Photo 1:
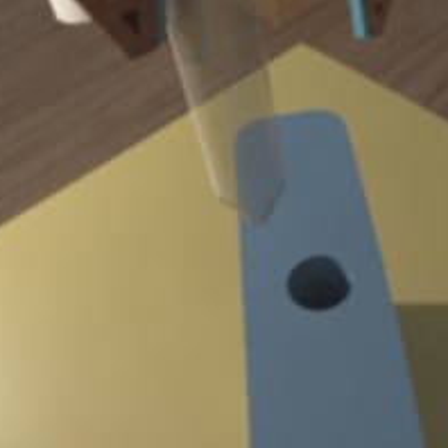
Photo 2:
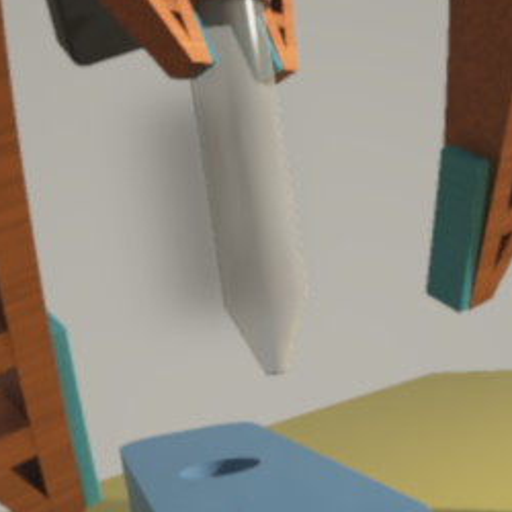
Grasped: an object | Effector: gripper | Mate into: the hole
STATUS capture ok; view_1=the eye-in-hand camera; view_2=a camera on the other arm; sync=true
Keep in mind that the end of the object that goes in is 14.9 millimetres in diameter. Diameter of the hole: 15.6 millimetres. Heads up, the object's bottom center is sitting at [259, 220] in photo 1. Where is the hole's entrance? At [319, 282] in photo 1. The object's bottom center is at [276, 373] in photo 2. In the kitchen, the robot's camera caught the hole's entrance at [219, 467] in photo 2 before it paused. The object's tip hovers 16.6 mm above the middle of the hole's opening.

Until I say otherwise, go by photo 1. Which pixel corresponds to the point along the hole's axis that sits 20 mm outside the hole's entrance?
[313, 232]
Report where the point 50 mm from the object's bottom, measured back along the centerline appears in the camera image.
[215, 34]
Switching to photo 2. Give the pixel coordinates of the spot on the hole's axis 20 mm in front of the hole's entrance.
[203, 363]
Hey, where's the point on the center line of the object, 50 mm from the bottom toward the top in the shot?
[235, 100]
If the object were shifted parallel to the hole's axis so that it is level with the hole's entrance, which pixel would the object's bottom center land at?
[289, 463]
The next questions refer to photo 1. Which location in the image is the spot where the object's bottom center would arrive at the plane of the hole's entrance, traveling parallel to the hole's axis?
[268, 261]
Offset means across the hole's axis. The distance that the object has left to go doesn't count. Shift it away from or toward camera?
Toward
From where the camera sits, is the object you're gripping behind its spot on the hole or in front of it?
Behind
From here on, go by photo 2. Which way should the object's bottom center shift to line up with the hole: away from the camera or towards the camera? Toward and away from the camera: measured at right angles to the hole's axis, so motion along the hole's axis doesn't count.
Away
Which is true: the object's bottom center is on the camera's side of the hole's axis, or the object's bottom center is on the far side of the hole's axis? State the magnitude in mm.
Camera's side, 5.8 mm
